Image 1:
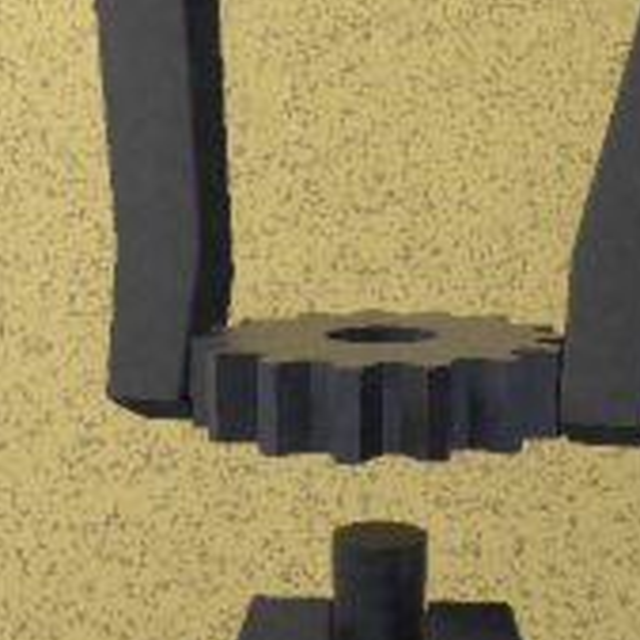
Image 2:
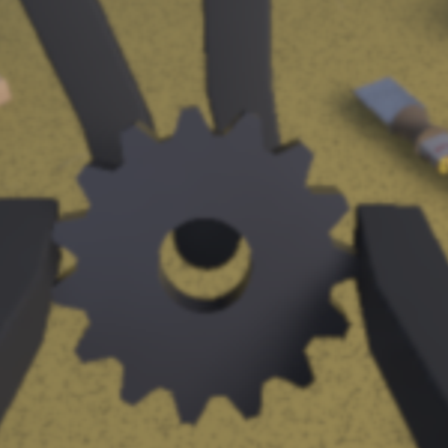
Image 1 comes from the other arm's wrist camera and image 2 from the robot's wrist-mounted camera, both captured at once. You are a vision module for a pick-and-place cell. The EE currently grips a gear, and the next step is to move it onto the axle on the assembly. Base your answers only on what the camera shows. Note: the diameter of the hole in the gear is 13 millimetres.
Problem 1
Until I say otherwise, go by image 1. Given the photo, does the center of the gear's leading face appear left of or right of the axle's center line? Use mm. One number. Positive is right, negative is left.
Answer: 0
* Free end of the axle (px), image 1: (379, 533)
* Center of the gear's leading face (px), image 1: (381, 418)
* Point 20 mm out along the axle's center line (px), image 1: (379, 362)
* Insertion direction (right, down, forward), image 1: [0.00, 0.99, 0.14]
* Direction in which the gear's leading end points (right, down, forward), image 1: [0.00, 0.99, 0.14]
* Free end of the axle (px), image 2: (206, 235)
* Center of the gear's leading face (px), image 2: (204, 252)
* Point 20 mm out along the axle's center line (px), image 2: (206, 260)
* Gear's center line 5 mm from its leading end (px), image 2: (204, 258)
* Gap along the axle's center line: 13 mm
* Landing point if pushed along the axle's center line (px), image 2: (205, 236)
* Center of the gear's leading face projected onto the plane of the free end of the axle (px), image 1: (381, 534)
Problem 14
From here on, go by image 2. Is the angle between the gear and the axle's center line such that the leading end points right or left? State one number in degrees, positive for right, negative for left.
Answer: 0
